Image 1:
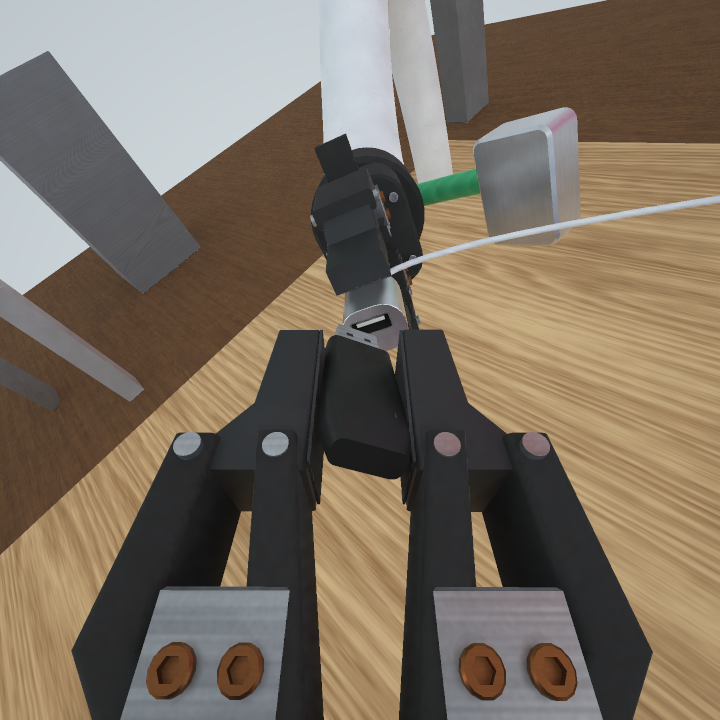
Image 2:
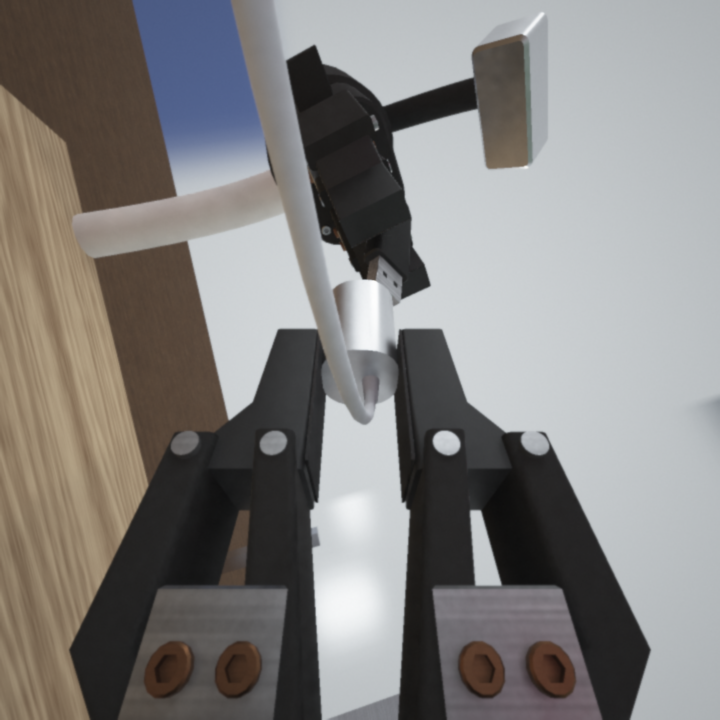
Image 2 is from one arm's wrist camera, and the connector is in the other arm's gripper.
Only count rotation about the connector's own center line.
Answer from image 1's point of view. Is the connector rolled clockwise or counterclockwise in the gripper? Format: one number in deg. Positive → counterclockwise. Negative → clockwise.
-21
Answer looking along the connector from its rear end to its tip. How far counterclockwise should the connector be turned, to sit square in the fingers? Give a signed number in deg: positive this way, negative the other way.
21
